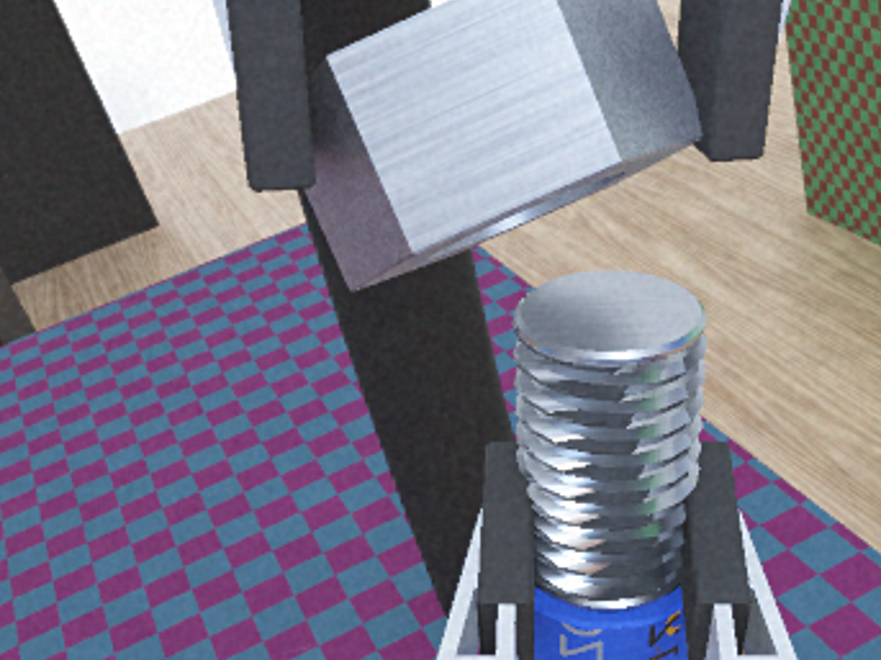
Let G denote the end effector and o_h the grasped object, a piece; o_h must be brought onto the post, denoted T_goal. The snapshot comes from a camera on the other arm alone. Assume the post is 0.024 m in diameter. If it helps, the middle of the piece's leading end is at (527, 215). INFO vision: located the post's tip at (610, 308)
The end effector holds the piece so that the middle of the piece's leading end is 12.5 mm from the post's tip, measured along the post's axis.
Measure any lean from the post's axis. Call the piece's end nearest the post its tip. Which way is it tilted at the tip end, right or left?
right
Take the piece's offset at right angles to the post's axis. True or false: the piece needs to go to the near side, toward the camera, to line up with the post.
False
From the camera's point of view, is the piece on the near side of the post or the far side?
The near side.
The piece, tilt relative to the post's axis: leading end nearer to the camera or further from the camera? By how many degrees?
24° nearer
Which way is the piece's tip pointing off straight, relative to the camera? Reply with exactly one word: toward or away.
toward
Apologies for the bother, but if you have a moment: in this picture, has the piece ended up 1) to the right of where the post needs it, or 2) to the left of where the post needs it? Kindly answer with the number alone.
2
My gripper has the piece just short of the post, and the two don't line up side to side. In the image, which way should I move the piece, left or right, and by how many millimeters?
Right, 9.6 mm
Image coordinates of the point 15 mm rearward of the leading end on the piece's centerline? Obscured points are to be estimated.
(474, 89)
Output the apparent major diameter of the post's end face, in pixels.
181
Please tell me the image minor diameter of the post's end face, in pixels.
81
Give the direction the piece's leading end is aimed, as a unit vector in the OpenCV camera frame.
[0.39, 0.91, 0.16]
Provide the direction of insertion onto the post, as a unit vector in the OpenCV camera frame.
[0.01, 0.83, 0.56]
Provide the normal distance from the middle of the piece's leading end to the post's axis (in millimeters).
9.7
